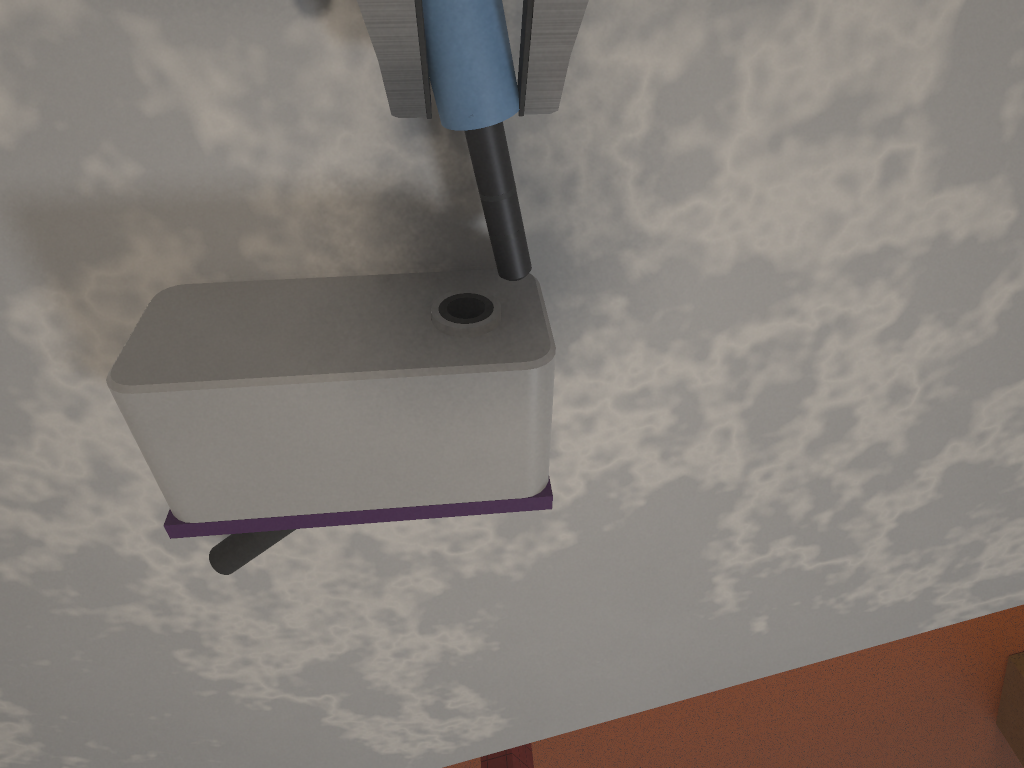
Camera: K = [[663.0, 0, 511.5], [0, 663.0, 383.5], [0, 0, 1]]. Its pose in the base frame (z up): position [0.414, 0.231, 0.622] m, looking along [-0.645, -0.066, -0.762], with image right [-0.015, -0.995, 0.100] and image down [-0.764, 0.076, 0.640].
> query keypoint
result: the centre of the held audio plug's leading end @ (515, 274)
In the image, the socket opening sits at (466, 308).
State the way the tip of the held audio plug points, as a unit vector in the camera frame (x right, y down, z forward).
[0.19, 0.74, 0.65]
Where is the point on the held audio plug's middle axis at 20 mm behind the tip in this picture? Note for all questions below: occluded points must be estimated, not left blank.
(493, 173)
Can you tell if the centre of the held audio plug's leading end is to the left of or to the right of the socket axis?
right
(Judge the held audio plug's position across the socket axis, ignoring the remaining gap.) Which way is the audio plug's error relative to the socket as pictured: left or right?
Right
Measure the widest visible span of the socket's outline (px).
38
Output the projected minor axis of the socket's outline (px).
21
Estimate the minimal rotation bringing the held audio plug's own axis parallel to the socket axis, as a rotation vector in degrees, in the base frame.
[0, 0, -11]
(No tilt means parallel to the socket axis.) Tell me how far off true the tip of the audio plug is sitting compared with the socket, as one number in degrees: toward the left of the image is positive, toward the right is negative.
-11°
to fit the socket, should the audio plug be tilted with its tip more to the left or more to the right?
left
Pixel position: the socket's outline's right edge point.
(485, 307)
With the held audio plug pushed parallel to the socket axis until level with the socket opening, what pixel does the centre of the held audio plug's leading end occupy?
(515, 288)
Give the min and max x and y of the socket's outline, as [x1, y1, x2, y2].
[447, 297, 485, 319]
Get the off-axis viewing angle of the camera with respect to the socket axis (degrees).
57
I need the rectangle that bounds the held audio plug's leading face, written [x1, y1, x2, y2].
[504, 267, 527, 281]
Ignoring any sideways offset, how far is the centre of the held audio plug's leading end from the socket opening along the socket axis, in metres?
0.0030 m
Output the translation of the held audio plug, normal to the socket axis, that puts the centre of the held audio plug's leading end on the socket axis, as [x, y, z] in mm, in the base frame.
[0.2, 9.7, 5.9]
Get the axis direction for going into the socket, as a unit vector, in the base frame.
[-1.00, 0.02, 0.00]
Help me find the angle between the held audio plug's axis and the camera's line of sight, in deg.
59
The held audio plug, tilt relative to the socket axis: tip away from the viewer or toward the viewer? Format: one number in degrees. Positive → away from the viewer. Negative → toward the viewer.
1
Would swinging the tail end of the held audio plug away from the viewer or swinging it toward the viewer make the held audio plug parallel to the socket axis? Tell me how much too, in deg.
1° away
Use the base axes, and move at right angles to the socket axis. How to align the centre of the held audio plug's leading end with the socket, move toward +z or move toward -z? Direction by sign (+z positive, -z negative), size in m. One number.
0.0059
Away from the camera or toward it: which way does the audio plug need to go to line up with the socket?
toward
